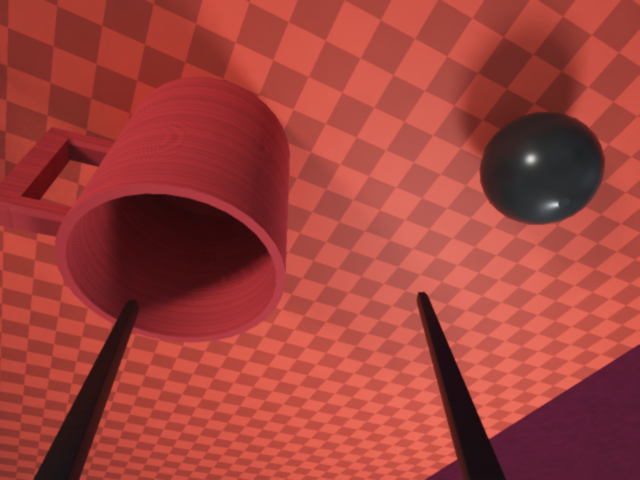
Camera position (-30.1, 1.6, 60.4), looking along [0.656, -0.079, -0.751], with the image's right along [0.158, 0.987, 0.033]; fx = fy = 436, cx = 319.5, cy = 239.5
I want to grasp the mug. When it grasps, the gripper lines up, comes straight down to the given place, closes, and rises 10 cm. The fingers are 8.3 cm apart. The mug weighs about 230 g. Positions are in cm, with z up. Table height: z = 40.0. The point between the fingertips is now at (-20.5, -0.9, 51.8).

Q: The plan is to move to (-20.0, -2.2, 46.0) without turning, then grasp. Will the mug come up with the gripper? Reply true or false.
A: true

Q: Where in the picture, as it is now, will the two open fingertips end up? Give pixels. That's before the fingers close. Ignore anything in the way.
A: (151, 205) and (356, 201)

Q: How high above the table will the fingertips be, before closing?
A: 6.0 cm

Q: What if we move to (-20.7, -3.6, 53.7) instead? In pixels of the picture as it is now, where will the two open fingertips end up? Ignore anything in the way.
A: (15, 369) and (329, 359)

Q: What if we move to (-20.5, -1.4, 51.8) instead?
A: (122, 306) and (400, 298)
